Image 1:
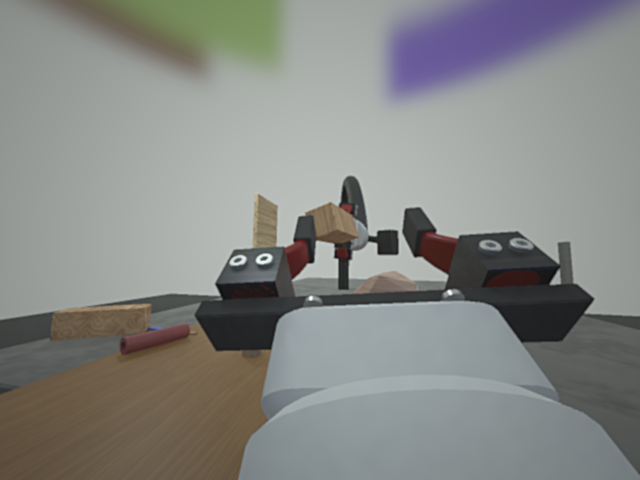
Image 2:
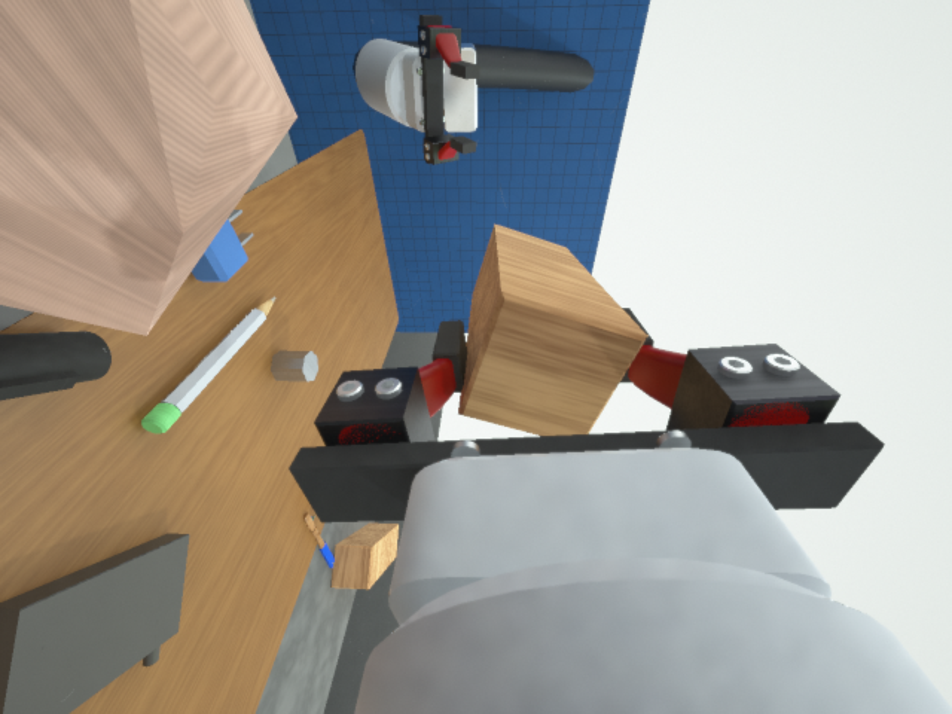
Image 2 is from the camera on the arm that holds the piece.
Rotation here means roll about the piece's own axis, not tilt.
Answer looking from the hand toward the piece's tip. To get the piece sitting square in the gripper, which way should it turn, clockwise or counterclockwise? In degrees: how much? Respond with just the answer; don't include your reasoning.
23° counterclockwise
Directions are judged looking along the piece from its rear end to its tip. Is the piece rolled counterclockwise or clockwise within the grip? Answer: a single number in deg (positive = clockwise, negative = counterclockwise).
23
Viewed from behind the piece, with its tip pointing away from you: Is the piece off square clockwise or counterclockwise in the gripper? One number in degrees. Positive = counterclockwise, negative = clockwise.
-23
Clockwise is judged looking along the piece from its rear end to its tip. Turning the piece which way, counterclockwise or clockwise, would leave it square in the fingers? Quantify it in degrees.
23° counterclockwise
